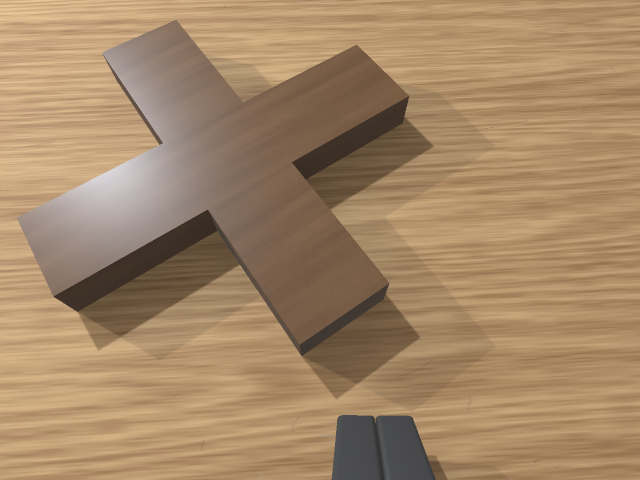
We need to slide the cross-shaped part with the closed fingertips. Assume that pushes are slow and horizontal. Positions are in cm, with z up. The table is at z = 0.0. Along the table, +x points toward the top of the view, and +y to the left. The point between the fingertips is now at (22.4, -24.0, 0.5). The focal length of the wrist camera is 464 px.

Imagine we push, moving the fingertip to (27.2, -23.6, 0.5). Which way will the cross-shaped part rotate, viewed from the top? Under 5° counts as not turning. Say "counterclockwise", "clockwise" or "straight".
counterclockwise

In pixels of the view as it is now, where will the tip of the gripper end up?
(350, 262)

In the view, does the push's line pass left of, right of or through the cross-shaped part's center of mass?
Right of it

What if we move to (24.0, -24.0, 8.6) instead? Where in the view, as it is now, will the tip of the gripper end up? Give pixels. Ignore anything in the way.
(442, 237)
